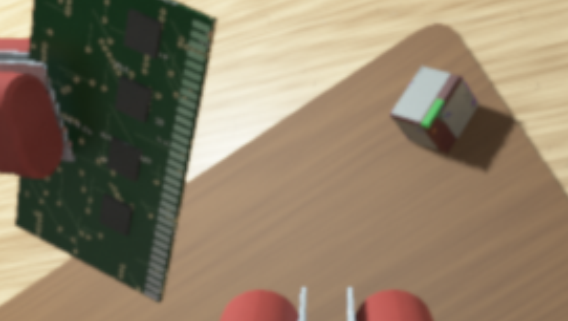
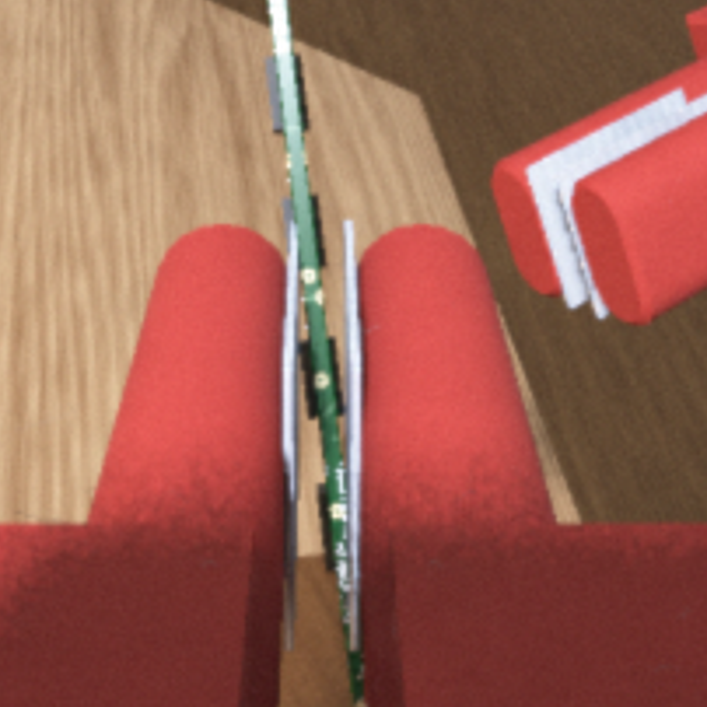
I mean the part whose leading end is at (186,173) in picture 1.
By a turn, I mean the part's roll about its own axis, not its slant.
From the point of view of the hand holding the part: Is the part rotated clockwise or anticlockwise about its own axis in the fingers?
Anticlockwise
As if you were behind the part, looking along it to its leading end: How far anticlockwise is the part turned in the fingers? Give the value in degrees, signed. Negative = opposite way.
7
